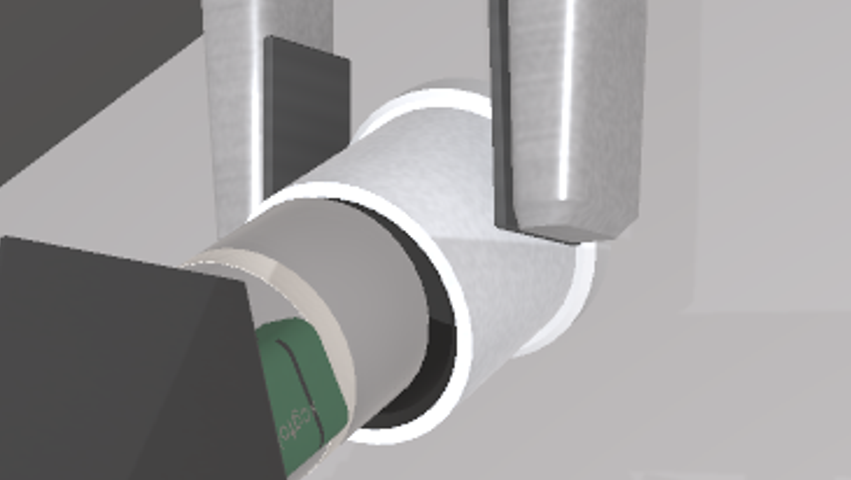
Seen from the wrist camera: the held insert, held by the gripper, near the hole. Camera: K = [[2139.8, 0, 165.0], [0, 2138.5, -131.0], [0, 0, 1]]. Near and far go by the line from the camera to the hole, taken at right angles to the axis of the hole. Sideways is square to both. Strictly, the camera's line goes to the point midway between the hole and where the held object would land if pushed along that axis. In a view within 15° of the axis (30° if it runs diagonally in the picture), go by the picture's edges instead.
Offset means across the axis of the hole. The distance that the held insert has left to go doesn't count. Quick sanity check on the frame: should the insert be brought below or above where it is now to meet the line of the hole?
Below
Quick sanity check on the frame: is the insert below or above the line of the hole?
Above
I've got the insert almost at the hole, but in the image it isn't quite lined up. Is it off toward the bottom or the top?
top
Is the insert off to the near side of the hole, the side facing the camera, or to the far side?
near
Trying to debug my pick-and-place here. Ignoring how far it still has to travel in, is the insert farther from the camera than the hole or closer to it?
Closer
